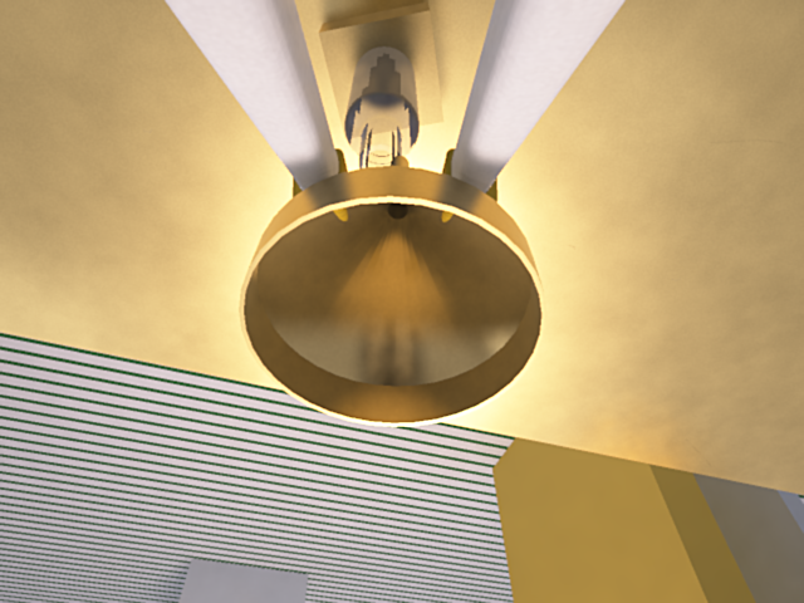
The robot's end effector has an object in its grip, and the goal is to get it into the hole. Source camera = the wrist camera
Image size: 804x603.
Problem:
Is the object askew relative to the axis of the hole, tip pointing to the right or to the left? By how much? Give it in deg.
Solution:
right, 2 deg
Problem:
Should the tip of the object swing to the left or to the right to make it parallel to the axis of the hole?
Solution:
left
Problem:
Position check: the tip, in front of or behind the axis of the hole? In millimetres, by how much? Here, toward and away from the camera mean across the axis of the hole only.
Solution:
in front, 1 mm
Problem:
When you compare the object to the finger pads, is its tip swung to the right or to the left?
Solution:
right
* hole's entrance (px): (380, 164)
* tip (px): (400, 164)
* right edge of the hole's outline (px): (395, 164)
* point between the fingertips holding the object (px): (395, 216)
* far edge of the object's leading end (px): (399, 173)
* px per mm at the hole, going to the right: 3.7
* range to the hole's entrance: 14.8 cm
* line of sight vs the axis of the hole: 25 deg
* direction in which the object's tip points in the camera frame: [0.03, -0.63, 0.77]
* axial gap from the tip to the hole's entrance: 1 mm
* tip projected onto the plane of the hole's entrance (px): (399, 162)
